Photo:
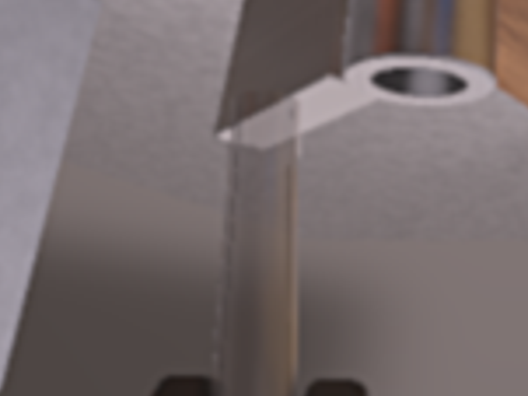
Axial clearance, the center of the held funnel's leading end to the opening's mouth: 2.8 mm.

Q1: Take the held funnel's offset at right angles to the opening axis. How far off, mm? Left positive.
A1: 17.1 mm
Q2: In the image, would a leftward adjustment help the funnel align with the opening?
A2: No
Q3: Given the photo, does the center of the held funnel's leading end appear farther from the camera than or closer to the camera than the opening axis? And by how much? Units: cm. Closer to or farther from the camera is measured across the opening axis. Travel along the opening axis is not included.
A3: 0.34 cm farther
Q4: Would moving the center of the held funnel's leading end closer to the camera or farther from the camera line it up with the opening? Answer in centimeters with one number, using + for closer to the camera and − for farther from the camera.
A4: 0.34
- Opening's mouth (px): (418, 82)
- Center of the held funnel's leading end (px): (265, 101)
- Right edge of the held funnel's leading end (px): (298, 101)
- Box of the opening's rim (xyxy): [369, 66, 467, 97]
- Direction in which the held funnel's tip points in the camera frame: [-0.04, -0.93, 0.37]
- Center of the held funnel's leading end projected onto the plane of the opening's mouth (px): (268, 78)
